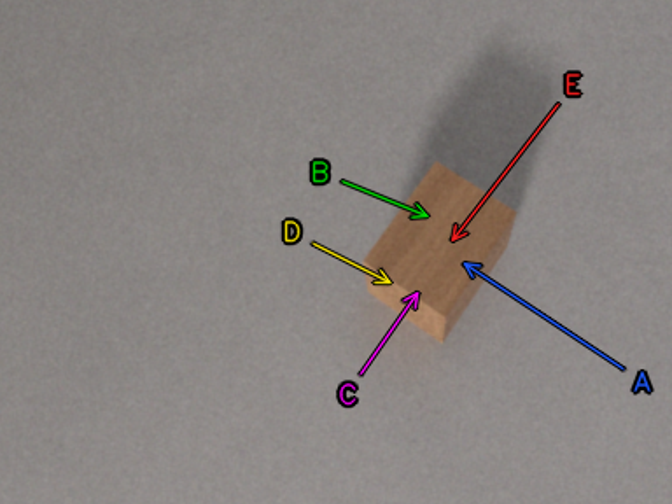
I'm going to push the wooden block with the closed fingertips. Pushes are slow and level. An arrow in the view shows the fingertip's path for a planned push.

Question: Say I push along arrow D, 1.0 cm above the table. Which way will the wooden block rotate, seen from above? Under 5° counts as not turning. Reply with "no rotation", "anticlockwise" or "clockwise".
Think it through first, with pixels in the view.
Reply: The push goes from (312, 243) to (389, 282).
In the view, it goes mostly right.
The center of mass is at (439, 253). Projected to the push's height, it's at (438, 258).
The push's line passes below the center of mass.
Pushing right, below the center of mass, turns it counterclockwise.
Answer: anticlockwise
